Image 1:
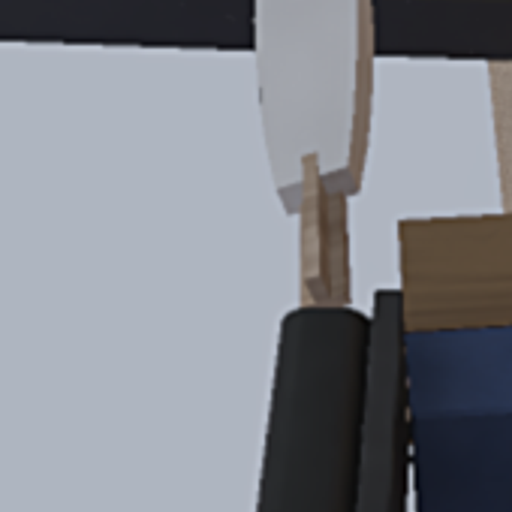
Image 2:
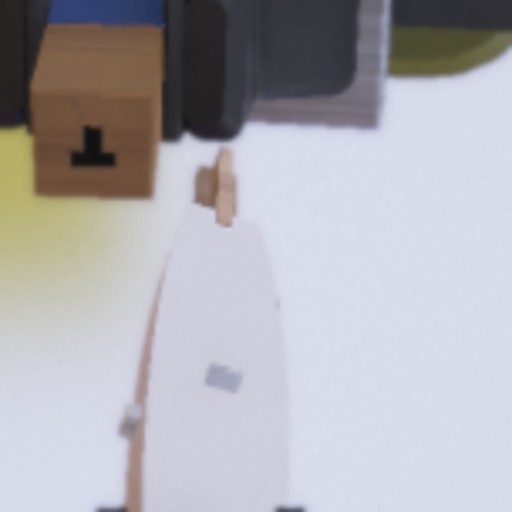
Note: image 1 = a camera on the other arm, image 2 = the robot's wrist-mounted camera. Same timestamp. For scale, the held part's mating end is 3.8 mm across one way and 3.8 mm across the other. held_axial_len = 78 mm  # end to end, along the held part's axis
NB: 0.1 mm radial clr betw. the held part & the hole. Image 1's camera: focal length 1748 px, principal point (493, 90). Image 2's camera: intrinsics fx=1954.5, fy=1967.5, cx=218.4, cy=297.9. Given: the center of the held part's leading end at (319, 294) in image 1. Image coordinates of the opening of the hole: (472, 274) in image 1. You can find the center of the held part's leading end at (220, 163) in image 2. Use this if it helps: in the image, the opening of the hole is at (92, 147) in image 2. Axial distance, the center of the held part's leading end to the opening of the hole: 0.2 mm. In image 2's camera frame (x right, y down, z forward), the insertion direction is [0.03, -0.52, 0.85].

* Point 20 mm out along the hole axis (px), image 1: (455, 148)
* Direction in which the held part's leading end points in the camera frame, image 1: [0.10, 0.52, -0.85]
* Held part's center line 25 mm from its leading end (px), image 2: (215, 286)
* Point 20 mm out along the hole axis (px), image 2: (71, 257)
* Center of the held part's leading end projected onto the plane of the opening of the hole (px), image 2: (220, 162)
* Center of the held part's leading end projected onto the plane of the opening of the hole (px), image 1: (319, 296)

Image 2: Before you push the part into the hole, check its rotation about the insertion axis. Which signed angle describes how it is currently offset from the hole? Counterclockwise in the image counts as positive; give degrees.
-17°

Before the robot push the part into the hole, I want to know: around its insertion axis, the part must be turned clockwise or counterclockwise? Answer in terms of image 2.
Counterclockwise

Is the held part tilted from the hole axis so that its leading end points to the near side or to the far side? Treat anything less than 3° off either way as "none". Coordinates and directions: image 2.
Far side

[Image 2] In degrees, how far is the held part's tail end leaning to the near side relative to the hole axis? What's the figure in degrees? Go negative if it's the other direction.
+4

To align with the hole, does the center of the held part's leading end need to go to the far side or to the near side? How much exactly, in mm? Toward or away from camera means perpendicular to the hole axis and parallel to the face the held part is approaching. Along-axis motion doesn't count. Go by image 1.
1.0 mm to the near side
